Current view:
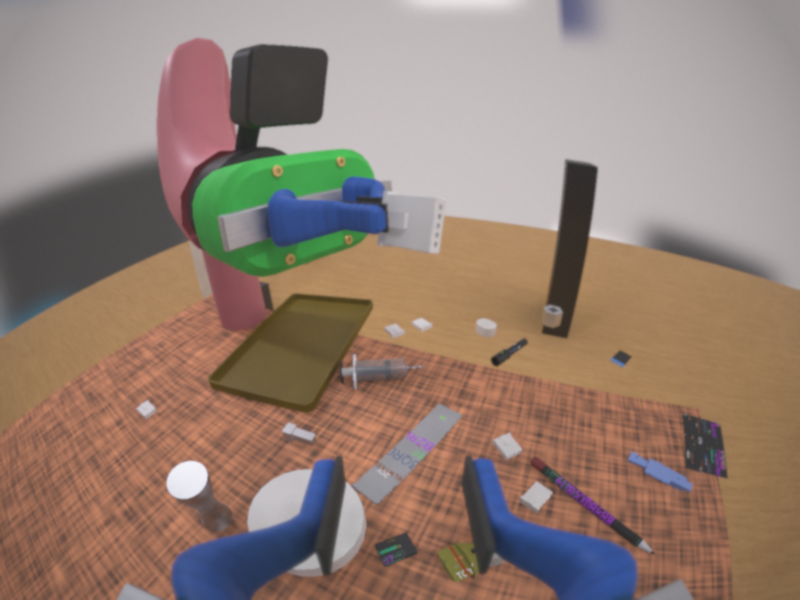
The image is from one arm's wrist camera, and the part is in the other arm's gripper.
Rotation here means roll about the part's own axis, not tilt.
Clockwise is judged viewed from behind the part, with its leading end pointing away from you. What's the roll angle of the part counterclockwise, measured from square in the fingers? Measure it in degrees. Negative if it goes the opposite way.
15
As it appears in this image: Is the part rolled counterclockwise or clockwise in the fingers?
Clockwise
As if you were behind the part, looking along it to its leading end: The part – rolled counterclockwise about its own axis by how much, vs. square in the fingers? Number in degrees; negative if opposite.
15
